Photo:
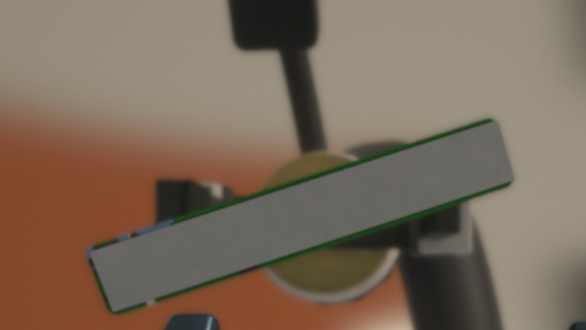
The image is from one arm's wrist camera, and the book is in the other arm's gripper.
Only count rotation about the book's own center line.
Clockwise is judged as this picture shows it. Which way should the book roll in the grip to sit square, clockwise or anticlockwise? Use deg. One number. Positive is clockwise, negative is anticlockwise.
19

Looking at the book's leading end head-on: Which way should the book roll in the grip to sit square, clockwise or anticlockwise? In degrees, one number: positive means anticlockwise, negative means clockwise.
-19

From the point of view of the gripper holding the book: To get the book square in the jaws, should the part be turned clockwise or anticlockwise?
anticlockwise

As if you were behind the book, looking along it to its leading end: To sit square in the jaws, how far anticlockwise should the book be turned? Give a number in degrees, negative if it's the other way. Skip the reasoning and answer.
19
